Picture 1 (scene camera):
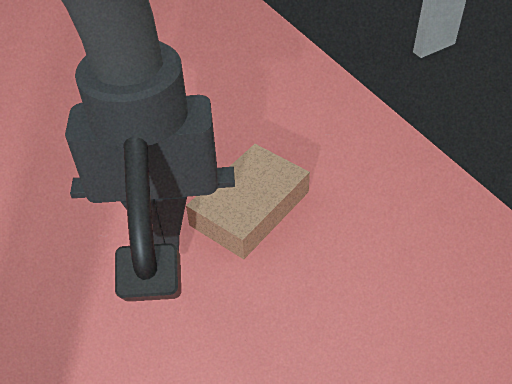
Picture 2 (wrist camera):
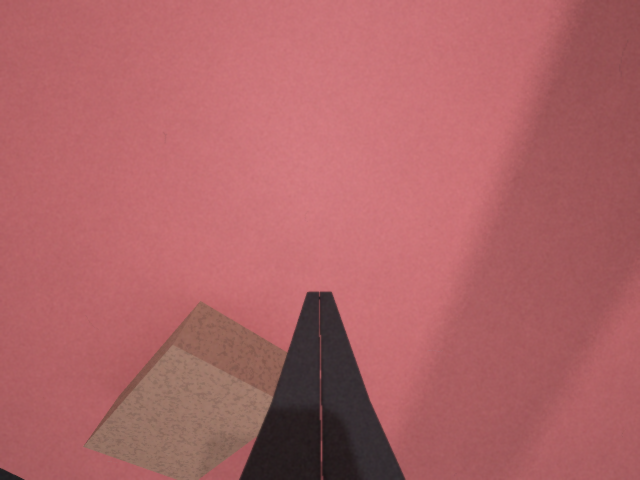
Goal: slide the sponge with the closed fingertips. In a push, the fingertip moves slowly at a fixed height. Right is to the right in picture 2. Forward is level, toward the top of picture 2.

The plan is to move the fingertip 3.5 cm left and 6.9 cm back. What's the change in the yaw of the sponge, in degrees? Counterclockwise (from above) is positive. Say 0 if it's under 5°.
-19
